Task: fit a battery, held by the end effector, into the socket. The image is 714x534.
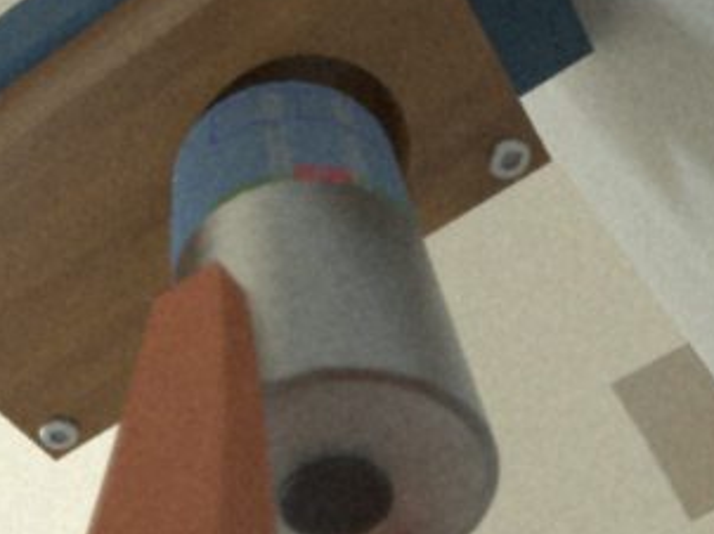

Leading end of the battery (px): (284, 185)
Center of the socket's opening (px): (300, 163)
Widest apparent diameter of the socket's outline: 225 px
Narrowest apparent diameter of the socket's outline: 199 px
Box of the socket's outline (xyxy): [188, 54, 409, 258]
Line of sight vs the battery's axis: 30.3 degrees
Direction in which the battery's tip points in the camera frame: [-0.06, -0.61, 0.79]
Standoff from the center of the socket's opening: 3 mm
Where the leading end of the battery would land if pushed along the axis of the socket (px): (281, 175)
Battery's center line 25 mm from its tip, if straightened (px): (311, 276)
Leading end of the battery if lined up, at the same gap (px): (303, 172)
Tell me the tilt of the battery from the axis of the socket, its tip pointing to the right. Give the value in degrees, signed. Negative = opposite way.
3.8
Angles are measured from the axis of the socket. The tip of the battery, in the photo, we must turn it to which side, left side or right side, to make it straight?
left
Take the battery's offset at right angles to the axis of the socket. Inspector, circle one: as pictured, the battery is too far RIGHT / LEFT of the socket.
Left
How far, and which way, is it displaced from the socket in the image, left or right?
3 mm left
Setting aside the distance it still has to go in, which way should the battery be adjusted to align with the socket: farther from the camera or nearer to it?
Nearer
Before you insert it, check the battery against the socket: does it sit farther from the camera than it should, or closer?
Farther
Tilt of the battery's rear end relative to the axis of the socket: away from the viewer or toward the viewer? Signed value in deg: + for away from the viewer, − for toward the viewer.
1.2
